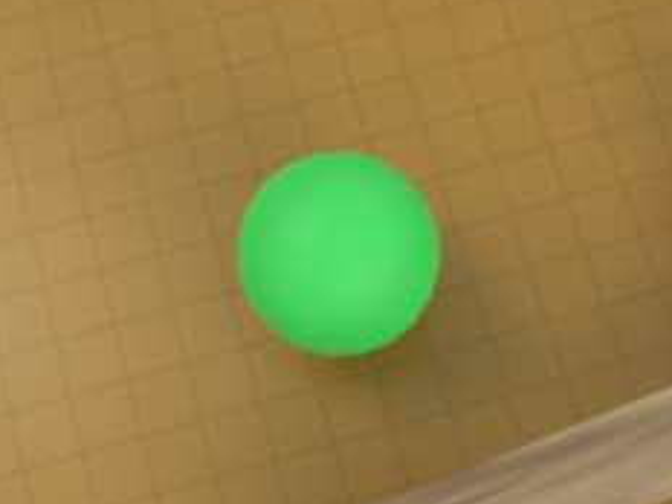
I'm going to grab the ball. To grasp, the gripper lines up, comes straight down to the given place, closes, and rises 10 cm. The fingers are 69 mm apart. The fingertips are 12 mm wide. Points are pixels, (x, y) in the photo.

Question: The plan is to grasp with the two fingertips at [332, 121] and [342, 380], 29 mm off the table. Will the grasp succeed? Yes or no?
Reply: Yes
